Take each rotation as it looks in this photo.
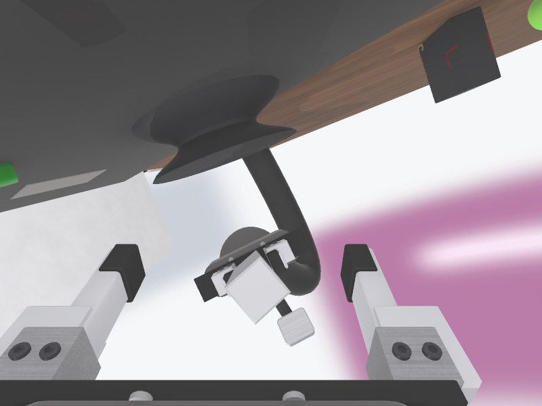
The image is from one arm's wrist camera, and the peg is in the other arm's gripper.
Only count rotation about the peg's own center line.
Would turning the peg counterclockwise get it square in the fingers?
No
